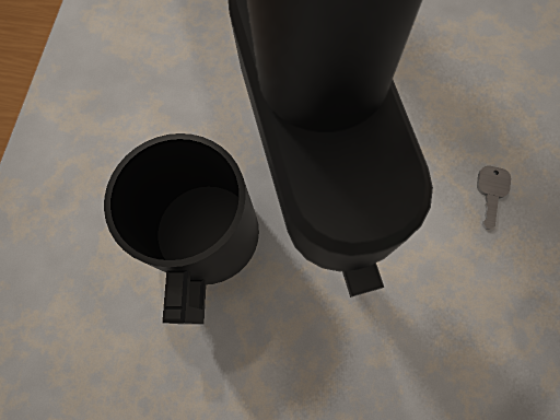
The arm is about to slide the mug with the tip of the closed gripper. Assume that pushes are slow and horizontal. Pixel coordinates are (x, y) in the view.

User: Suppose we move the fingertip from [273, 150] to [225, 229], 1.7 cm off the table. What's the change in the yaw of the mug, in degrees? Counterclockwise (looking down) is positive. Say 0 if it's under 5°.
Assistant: -21
